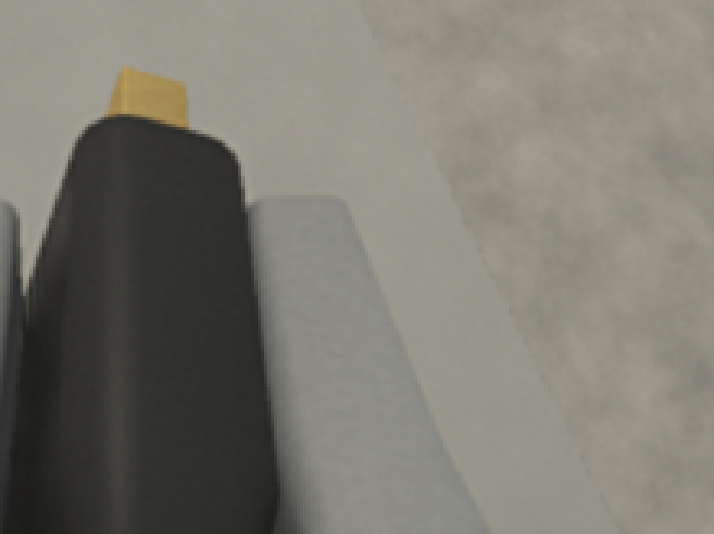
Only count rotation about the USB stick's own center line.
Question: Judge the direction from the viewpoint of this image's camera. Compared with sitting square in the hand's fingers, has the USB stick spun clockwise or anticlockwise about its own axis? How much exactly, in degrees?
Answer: Clockwise, 18°
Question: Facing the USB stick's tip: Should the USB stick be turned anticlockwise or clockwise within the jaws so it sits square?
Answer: Clockwise
